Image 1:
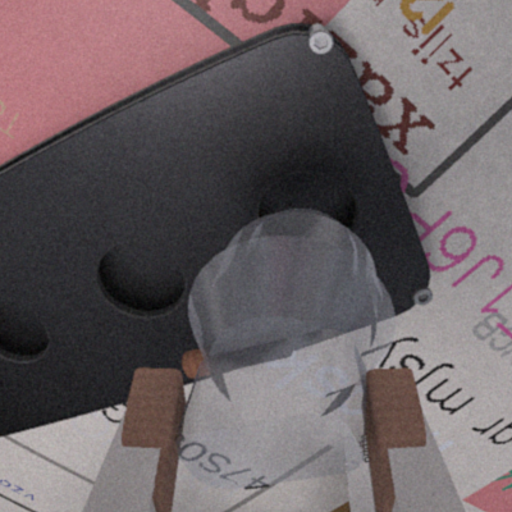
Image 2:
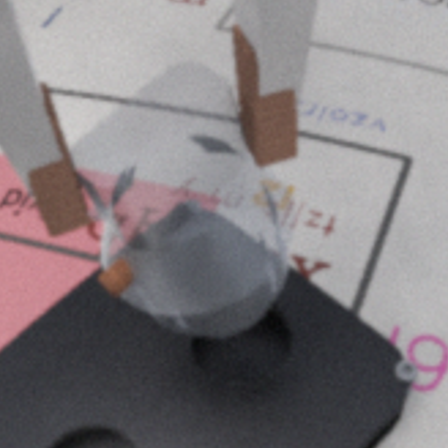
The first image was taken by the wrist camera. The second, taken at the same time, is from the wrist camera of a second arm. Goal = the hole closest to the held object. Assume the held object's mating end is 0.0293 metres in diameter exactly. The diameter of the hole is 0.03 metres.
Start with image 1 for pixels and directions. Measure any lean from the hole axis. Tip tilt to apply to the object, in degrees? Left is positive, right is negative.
+8°
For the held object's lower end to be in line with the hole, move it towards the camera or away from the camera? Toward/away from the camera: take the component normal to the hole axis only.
Away
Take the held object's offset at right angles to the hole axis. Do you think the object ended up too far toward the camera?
Yes
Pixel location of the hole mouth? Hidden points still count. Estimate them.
(307, 217)
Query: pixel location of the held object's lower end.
(302, 254)
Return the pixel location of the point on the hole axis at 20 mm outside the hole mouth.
(311, 254)
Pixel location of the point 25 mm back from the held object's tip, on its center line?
(292, 313)
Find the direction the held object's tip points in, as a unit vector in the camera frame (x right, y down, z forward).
[0.14, -0.54, 0.83]
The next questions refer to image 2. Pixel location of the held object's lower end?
(222, 291)
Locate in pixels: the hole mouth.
(240, 338)
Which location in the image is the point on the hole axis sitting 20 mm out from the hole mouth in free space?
(234, 299)
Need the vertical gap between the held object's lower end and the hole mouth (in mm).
22.7
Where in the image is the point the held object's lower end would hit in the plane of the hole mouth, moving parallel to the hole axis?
(230, 335)
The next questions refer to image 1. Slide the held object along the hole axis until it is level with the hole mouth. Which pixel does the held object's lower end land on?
(299, 212)
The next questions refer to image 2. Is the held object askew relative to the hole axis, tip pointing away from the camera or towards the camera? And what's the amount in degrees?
2° away
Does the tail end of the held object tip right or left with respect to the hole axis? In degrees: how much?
8° left
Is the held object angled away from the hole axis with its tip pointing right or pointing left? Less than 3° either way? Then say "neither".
Right
